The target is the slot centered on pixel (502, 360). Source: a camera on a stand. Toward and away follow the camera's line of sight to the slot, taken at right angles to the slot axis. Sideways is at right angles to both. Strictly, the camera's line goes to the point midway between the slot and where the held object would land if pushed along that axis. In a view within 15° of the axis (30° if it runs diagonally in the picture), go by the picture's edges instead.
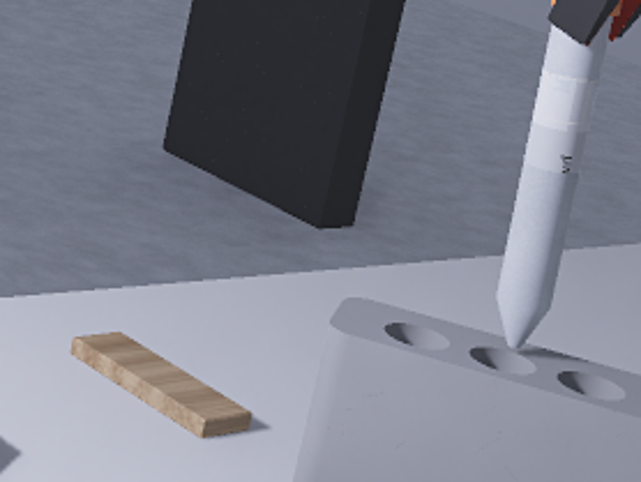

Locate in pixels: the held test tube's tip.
(514, 345)
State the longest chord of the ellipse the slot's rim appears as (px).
69 px
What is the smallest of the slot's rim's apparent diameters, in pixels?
21 px
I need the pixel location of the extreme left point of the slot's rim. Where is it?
(469, 351)
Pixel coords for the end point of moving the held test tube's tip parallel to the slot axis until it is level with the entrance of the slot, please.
(512, 353)
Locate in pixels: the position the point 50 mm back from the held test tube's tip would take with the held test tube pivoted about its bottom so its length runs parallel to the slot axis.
(554, 193)
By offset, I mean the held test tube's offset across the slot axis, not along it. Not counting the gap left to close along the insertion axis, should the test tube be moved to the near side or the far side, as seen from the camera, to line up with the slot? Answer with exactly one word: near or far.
near
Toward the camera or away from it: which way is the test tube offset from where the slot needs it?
Away
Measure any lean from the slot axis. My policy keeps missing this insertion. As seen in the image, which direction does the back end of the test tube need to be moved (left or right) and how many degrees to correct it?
Right, 3 degrees
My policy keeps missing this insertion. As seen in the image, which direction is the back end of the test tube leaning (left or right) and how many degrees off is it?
Left, 3 degrees
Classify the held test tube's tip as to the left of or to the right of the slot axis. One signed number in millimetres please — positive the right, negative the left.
+2.2
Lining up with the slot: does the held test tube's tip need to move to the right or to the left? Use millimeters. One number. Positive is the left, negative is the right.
+2.2
